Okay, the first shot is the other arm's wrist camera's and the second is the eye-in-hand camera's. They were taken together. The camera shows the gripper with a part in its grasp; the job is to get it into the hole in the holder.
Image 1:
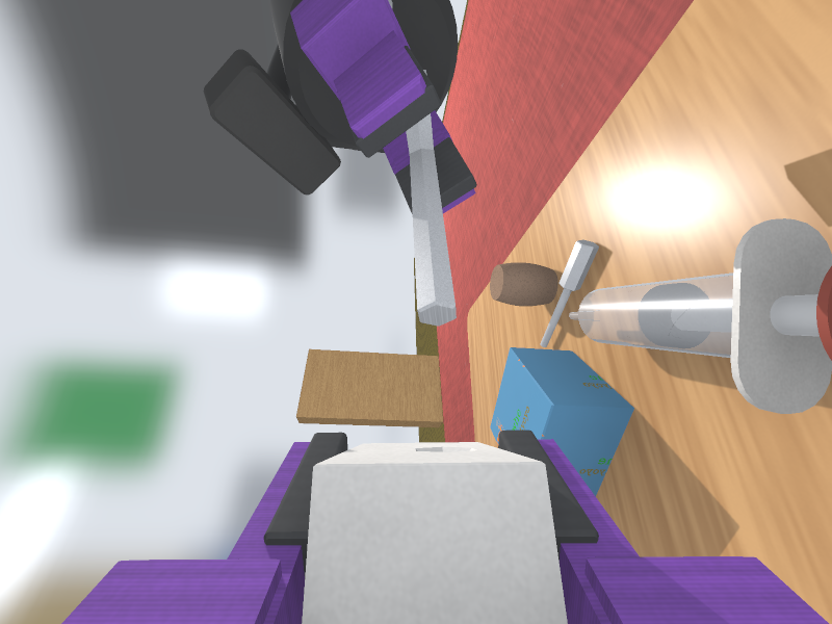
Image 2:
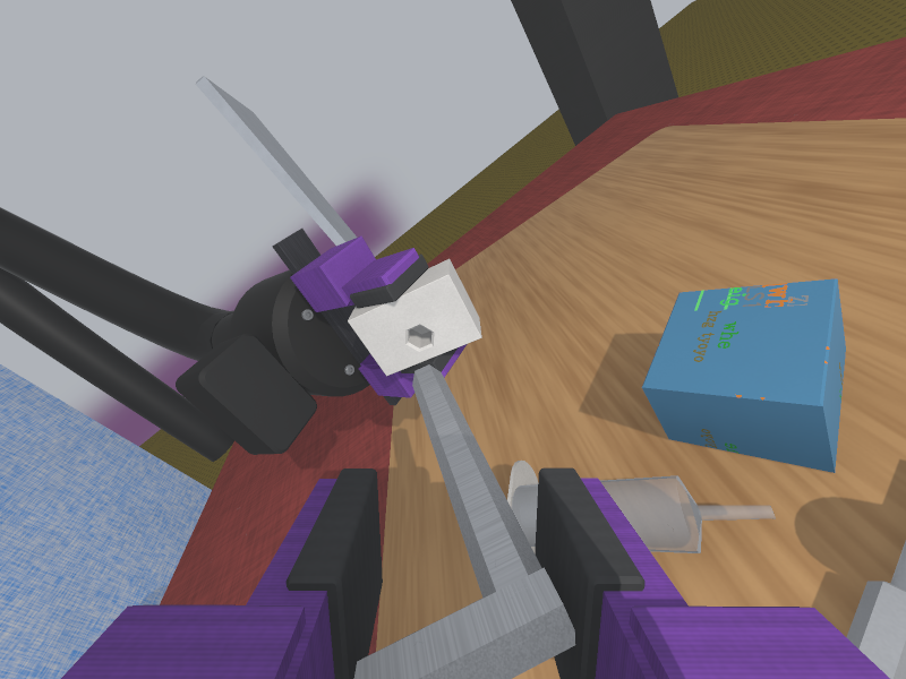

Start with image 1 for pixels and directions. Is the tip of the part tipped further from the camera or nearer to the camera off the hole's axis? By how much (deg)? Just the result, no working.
Nearer, 18 deg
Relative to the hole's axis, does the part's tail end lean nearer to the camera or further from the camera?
Further
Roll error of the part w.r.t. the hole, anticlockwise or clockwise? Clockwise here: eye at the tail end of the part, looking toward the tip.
Clockwise
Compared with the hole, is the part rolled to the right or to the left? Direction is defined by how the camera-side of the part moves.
Left
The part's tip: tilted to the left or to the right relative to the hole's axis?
Right
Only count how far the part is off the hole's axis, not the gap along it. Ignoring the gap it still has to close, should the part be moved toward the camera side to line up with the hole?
Yes
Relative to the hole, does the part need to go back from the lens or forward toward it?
Forward toward the lens, 5 mm.
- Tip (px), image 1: [437, 316]
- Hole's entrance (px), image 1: [445, 449]
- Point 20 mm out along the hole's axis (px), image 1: [440, 343]
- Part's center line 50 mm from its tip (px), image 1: [425, 188]
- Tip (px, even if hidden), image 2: [426, 377]
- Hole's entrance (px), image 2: [419, 338]
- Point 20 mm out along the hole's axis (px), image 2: [414, 368]
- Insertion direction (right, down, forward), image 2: [0.04, -0.51, 0.86]
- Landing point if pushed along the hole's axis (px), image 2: [431, 333]
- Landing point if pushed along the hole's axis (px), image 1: [443, 447]
